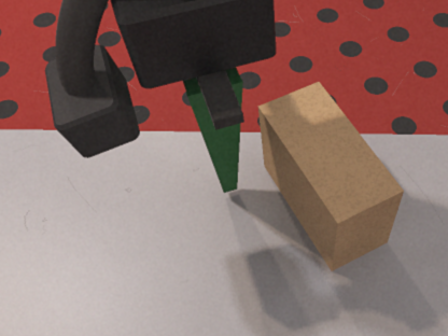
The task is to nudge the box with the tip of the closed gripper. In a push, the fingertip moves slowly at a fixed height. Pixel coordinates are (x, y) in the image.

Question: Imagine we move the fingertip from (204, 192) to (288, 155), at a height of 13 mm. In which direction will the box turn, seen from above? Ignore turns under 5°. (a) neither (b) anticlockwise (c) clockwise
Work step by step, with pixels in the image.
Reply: In the image, it goes mostly right.
The center of mass is at (325, 177). Projected to the push's height, it's at (324, 192).
The push's line passes above the center of mass.
Pushing right, above the center of mass, turns it clockwise.
Answer: c
